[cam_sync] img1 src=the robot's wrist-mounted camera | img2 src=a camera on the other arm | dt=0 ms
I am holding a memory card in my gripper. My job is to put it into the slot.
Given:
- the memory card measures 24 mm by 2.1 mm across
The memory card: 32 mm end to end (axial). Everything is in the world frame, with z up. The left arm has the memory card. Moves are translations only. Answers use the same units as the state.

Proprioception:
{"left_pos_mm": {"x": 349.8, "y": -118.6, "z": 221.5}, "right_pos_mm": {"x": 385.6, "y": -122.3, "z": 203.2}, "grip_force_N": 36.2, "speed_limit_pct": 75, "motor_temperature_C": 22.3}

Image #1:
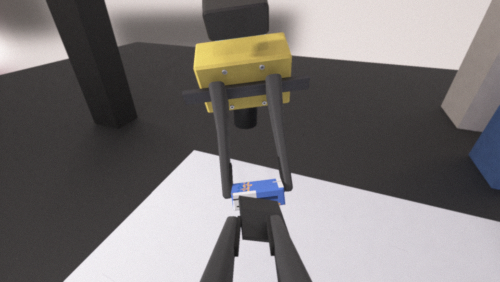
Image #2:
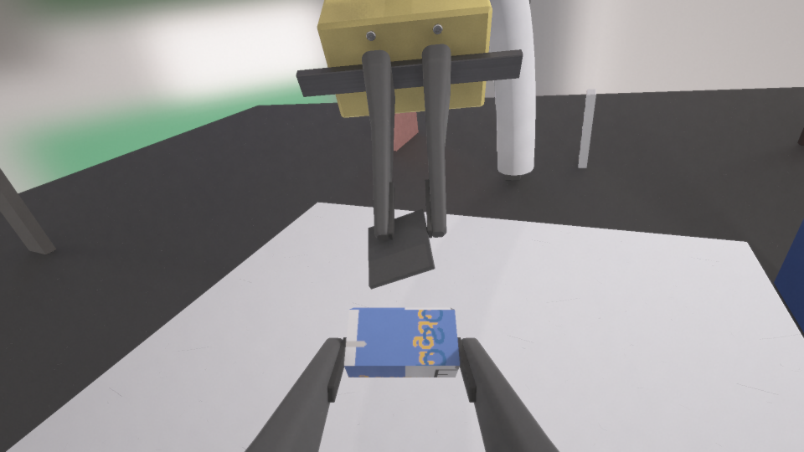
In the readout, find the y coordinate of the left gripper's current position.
-118.6
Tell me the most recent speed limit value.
75%
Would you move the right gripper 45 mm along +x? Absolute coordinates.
{"x": 430.6, "y": -122.3, "z": 203.2}
